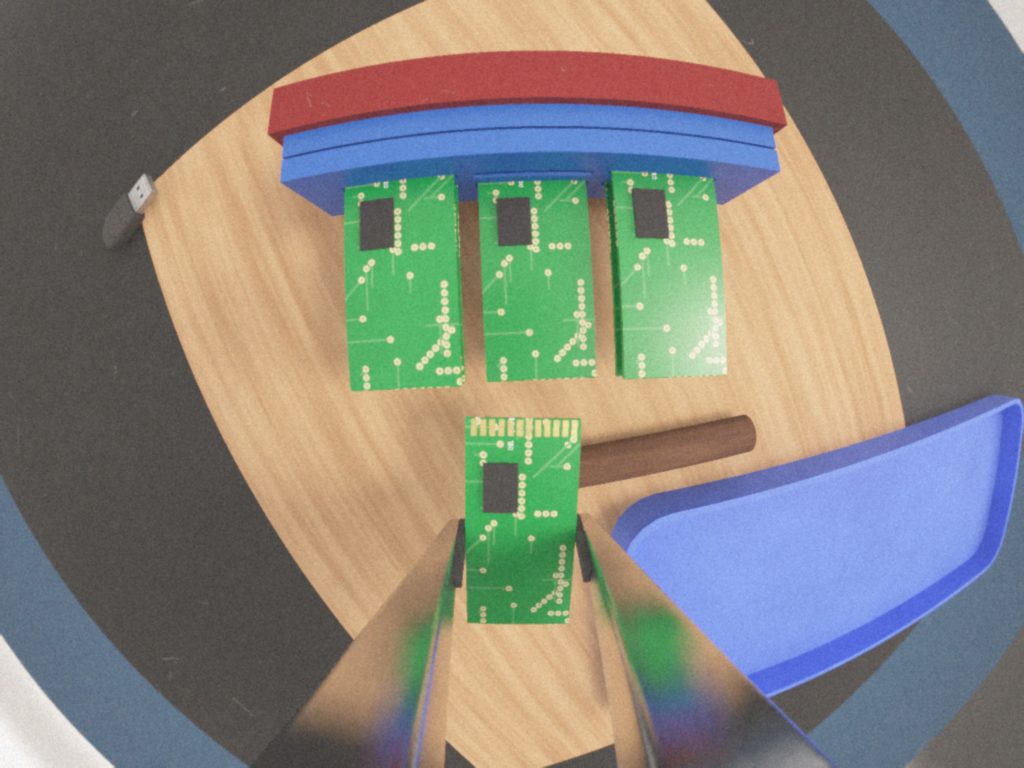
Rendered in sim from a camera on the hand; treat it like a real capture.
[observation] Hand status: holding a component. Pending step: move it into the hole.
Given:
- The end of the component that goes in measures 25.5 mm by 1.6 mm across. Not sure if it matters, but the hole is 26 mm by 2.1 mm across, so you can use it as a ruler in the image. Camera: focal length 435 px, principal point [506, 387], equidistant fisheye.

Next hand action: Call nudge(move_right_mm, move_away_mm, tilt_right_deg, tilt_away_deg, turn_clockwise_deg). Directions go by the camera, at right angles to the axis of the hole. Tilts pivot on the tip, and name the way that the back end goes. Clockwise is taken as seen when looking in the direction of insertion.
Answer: nudge(4.8, 0.0, 3, 3, 0)
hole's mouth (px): [533, 173]
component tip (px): [523, 417]
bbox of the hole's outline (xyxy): [474, 171, 592, 177]
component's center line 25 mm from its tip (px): [520, 524]
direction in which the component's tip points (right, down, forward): [0.02, -1.00, -0.07]
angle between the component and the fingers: 71.5°
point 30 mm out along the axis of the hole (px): [540, 304]
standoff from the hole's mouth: 54.4 mm
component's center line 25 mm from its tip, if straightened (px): [527, 522]
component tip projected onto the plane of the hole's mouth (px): [512, 174]
